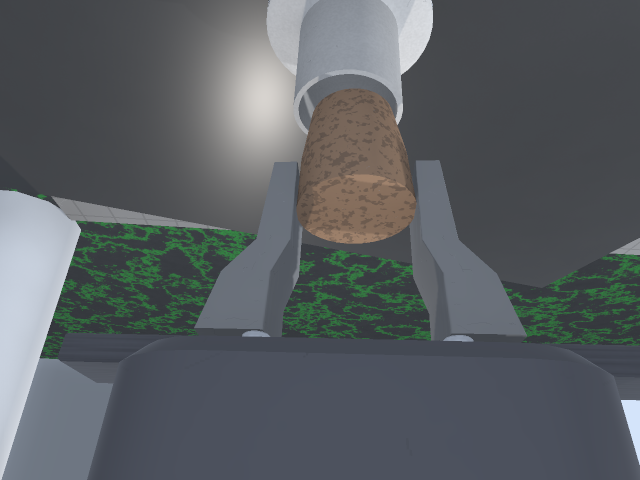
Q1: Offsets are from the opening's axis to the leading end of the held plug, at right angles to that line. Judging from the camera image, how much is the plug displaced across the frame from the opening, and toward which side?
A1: 1.3 mm toward the right
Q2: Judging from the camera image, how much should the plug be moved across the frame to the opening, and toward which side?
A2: 1.3 mm toward the left
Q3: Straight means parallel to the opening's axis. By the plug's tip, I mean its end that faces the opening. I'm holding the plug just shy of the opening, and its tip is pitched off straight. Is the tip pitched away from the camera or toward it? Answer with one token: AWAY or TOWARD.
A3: AWAY
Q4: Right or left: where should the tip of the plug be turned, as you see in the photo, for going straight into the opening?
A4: right
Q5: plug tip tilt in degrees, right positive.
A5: -2
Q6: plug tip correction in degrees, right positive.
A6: 2
